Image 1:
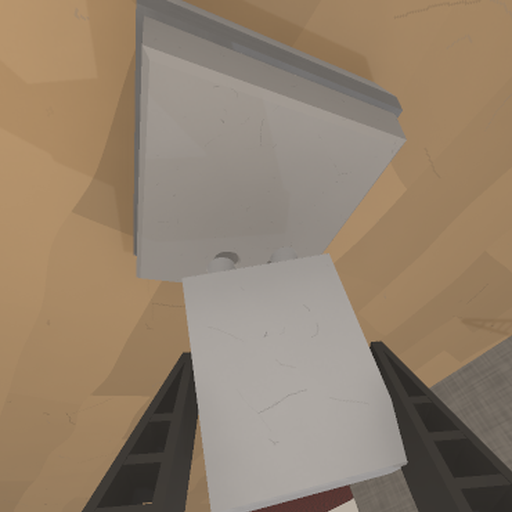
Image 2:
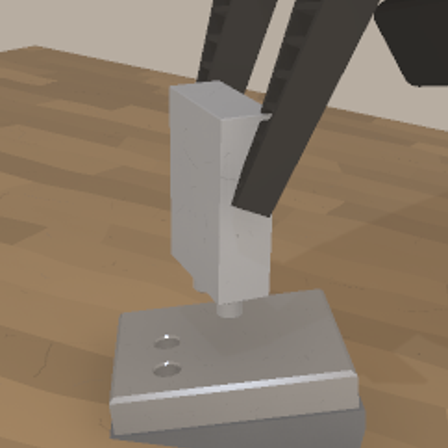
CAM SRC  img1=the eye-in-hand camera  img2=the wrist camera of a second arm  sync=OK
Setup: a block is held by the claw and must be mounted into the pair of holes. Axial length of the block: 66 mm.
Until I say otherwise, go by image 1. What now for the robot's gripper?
Swing the block's back end 6° left and 5° farther from the camera, pivoting on its tip. Turn it 20° clockwise, as seen from its back end. Shift the block 19.8 mm farther from the camera. Then guide it straight in.
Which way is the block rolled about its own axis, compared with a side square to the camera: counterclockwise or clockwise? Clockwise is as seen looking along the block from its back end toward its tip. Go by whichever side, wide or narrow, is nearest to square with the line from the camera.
Clockwise
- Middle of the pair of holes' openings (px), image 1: [252, 264]
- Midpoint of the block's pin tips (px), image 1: [252, 260]
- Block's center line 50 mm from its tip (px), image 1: [294, 419]
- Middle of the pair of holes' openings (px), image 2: [167, 355]
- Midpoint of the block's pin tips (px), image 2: [217, 300]
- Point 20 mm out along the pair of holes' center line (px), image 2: [158, 299]
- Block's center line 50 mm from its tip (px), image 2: [219, 151]
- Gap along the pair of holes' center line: 13.9 mm
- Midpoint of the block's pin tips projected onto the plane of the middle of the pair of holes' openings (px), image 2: [221, 338]
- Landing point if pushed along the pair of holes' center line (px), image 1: [247, 225]
